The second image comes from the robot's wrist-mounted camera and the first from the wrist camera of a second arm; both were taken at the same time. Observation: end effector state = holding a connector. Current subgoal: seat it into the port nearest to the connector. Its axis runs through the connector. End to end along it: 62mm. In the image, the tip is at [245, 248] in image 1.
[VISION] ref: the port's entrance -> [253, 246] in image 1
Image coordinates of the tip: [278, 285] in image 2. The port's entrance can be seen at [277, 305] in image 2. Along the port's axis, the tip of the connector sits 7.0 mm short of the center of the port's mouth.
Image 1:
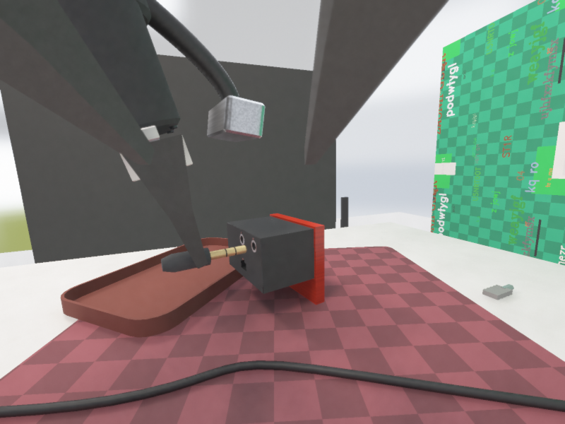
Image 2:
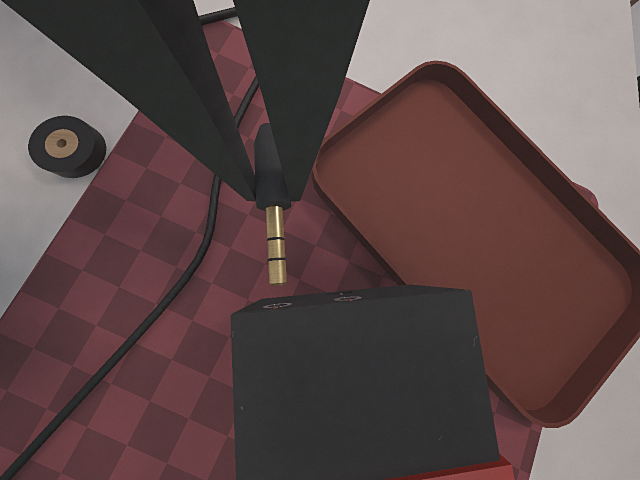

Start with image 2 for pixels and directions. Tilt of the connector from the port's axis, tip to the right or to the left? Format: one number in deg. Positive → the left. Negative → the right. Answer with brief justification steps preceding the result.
Tip at [278, 285]
50 mm back along its center line: [271, 157]
If it were straight, that would be at [270, 157]
The difference has a component of 1.1 px to the right
At about 2.59 px/mm, that's 1.1 / 2.59 = 0.4 mm
Its tail end leans asin(0.4 / 50) = 0° that way
Answer: 0
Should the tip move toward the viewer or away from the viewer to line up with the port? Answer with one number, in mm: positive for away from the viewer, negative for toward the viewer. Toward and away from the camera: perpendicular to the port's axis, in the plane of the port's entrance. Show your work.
Image 2: tip at [278, 285], port at [277, 305]
Image 1: tip at [245, 248], port at [253, 246]
Let g be the gap along the axis, d the offset away from image 2's camera, and s the offset to the right in image 2
s ≈ 0.7 mm
In image 2 it looks 7.1 mm out along the axis: 0.99 g + 0.11 d = 7.1
In image 1 it looks 0.9 mm across the axis (down is positive): 0.98 d - 0.18 s = 0.9
Solving: g = 7.1 mm, d = 1.0 mm
Answer: -1.0
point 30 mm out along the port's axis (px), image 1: [217, 253]
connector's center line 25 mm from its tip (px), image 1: [215, 254]
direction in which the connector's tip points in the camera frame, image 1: [0.86, -0.11, 0.50]
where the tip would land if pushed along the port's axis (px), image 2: [279, 304]
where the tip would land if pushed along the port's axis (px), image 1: [253, 247]
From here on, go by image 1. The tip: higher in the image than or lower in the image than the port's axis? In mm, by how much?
0.9 mm lower
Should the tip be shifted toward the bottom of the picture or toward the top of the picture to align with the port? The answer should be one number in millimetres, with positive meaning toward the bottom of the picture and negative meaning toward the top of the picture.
-0.9
